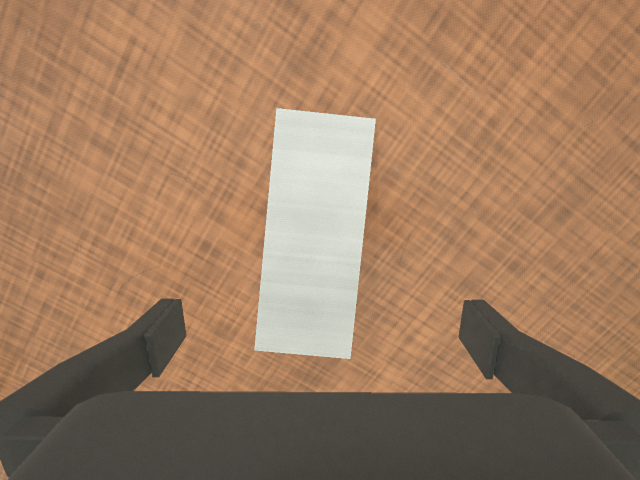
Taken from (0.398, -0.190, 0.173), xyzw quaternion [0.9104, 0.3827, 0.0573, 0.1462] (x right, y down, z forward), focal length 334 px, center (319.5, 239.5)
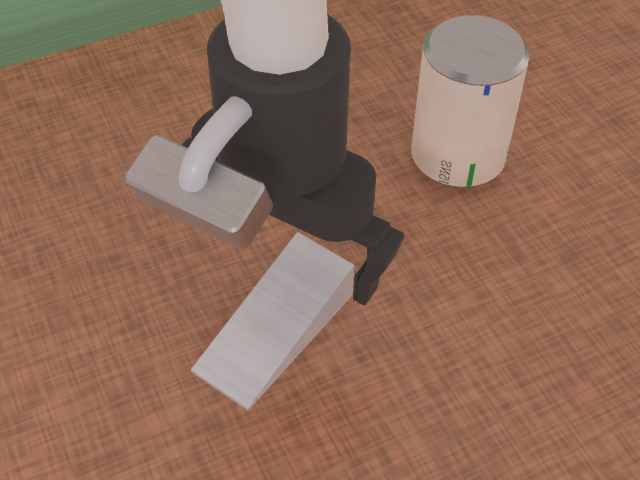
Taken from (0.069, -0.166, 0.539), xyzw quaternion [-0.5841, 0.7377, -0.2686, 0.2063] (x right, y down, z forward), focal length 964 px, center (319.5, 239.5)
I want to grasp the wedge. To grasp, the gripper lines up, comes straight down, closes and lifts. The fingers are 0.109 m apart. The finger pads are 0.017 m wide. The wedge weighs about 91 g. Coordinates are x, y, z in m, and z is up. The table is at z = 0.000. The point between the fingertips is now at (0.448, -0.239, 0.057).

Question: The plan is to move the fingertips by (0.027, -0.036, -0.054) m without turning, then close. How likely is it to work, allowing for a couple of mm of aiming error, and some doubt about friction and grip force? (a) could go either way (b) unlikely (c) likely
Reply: b

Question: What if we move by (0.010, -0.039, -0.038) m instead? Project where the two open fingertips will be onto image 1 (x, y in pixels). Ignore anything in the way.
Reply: (182, 336) and (385, 337)

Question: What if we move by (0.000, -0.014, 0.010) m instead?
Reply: (149, 355) and (440, 357)
